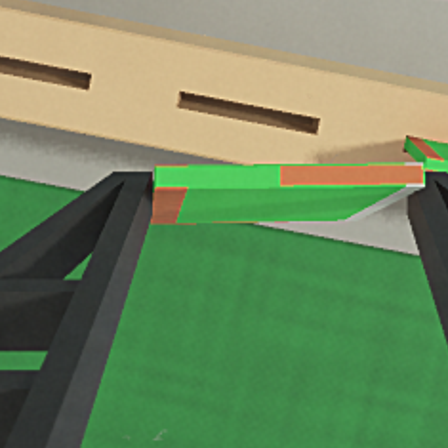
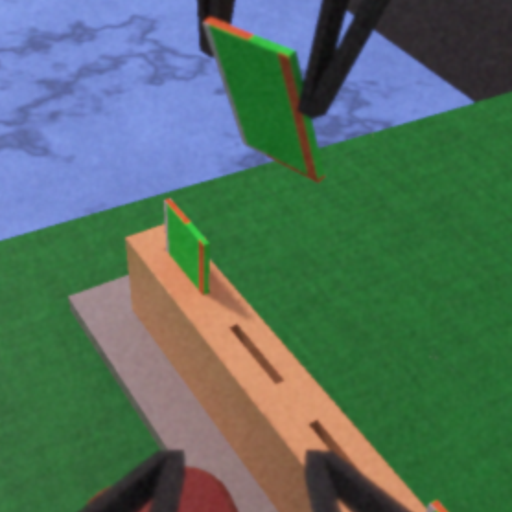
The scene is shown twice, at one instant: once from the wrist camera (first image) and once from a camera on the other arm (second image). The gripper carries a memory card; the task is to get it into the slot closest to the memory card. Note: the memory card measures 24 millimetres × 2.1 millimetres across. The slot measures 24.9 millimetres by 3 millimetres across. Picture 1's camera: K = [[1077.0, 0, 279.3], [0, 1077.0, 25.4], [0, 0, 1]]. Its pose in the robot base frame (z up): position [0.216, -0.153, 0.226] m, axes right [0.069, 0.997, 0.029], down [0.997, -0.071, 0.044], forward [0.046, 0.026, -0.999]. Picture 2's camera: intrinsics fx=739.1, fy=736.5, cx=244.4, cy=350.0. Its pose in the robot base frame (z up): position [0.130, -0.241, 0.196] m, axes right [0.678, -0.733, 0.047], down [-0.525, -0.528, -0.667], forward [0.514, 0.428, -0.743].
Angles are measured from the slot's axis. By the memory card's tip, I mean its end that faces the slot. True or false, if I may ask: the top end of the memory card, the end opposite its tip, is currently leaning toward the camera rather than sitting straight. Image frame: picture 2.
True
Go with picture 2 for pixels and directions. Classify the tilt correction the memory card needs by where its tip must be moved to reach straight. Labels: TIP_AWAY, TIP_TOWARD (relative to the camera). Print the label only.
TIP_TOWARD
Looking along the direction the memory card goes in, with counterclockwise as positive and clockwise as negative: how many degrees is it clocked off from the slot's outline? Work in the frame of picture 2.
11°
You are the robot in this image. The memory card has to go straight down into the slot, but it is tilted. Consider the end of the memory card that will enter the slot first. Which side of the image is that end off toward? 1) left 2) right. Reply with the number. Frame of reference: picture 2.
2
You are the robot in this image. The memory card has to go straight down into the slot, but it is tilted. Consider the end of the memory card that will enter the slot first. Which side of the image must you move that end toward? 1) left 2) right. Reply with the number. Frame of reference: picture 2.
1
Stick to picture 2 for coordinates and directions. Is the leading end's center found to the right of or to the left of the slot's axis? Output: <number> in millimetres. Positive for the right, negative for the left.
2
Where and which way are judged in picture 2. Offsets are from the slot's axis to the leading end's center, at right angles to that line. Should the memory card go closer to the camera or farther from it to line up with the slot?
Closer
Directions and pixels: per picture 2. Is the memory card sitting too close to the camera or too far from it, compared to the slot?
Too far
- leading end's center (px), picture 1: (254, 213)
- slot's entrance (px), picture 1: (248, 113)
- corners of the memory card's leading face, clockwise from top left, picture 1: (150, 205), (355, 203), (356, 221), (150, 224)
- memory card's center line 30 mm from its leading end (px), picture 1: (288, 178)
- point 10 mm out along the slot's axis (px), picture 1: (248, 120)
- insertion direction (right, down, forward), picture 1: [-0.03, -0.04, 1.00]
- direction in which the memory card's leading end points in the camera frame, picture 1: [-0.13, 0.27, 0.95]
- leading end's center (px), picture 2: (282, 160)
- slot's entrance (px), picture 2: (255, 353)
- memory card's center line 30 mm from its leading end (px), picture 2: (249, 44)
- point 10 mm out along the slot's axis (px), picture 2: (258, 328)
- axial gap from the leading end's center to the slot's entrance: 61 mm
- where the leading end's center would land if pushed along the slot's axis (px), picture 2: (264, 344)
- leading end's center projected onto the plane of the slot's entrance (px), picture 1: (252, 136)
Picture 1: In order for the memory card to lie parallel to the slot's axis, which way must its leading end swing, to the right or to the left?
right
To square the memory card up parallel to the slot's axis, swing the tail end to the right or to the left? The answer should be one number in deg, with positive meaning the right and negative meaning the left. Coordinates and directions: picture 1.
-6
